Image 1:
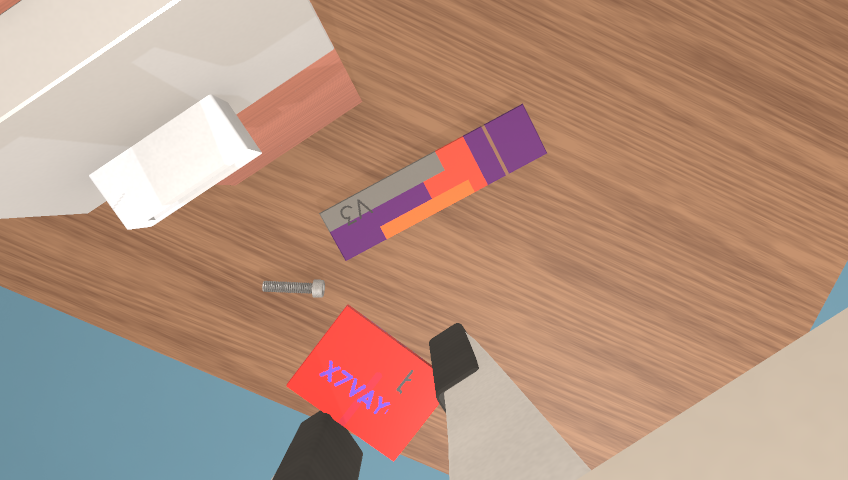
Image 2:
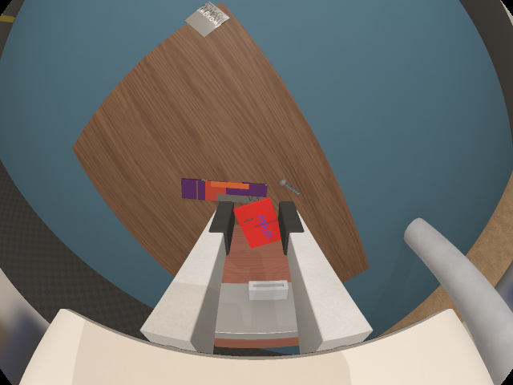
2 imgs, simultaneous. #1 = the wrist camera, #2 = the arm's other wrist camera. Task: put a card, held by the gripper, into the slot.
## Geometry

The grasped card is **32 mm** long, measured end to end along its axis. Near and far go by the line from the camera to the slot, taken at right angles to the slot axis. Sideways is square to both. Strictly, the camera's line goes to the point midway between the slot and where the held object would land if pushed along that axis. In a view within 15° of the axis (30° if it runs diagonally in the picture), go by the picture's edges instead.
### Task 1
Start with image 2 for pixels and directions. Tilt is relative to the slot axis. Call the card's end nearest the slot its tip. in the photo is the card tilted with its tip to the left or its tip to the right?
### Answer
right
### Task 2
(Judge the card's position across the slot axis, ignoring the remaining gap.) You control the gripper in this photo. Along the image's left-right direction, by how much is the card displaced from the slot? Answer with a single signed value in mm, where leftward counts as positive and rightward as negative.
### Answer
+2.2 mm
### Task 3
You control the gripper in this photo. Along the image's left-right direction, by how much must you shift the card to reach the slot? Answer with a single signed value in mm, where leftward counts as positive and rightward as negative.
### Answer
-2.2 mm
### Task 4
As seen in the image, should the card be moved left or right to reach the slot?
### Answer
Right
